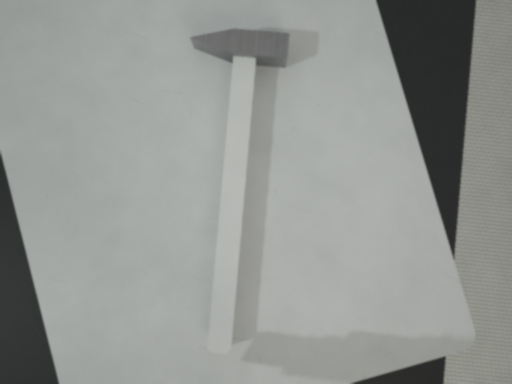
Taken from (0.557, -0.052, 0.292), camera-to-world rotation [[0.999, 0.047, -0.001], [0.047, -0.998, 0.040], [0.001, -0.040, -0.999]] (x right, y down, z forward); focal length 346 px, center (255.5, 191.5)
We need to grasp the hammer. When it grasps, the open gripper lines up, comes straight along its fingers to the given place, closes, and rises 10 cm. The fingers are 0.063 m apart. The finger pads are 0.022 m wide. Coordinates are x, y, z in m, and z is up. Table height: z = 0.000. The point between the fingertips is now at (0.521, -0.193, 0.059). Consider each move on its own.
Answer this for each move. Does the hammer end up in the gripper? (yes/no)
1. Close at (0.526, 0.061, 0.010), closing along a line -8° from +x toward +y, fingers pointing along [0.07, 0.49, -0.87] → yes
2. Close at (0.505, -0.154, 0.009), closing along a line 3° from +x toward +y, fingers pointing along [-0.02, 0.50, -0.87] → no
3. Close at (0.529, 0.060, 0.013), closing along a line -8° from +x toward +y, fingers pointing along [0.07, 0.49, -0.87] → yes
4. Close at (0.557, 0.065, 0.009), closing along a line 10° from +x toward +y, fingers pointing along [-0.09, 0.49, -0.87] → yes
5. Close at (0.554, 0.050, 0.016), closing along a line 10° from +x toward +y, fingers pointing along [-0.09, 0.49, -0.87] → yes
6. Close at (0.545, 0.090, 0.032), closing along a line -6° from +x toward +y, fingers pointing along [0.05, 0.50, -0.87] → no
